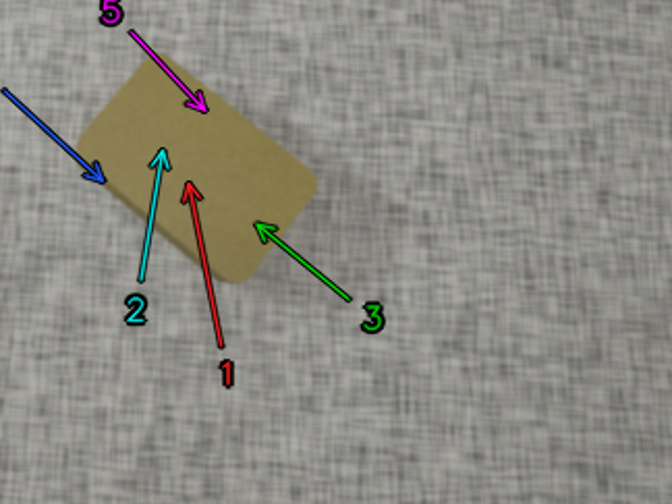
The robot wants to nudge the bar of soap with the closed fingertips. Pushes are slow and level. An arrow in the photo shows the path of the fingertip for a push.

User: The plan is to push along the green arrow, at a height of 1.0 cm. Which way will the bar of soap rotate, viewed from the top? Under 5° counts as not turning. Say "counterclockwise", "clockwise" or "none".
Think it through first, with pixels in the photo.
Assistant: The push goes from [348, 299] to [257, 224].
In the photo, it goes mostly left.
The center of mass is at [191, 169].
The push's line passes through the center of mass.
Pushing left, through the center of mass, slides it with almost no turn.
Answer: none
